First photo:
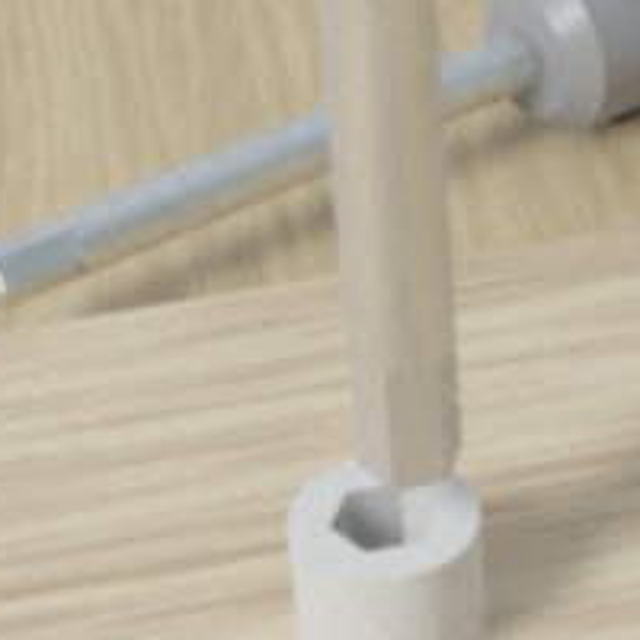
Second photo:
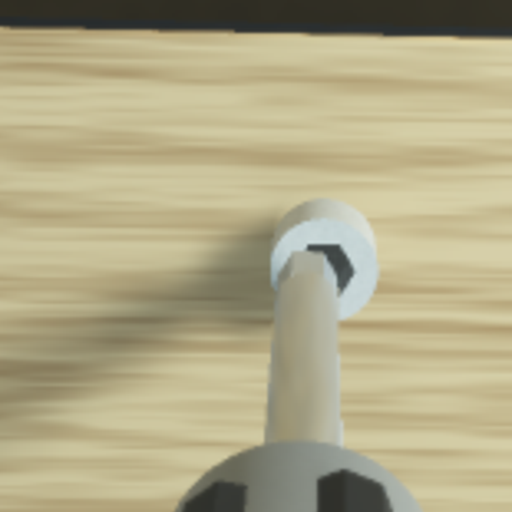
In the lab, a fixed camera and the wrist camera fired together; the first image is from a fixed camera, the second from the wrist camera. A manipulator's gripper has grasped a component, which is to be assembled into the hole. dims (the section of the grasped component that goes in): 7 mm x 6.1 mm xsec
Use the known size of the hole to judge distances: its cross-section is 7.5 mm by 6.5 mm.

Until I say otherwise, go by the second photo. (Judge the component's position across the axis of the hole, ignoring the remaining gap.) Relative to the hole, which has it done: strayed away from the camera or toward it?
toward
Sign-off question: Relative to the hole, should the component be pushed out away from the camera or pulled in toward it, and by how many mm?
Out away from the camera, 0.8 mm
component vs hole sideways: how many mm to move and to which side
2.0 mm, right
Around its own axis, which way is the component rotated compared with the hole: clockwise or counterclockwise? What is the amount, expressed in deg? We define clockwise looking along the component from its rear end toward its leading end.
Clockwise, 1 deg
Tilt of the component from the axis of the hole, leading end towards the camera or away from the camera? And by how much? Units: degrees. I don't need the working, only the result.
0 deg
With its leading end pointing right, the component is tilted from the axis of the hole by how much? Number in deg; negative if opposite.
0
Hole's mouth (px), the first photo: x=383, y=516
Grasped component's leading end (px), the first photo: x=410, y=462
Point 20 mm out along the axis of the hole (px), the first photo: x=364, y=273
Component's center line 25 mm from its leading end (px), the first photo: x=388, y=146
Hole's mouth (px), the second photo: x=324, y=271
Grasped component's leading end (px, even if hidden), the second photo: x=307, y=275
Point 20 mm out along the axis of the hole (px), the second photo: x=324, y=324
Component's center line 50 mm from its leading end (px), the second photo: x=302, y=436
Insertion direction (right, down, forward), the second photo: [-0.08, -0.40, 0.91]
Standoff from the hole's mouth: 4.8 mm
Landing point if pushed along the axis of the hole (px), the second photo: x=307, y=264
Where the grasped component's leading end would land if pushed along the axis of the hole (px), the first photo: x=414, y=519
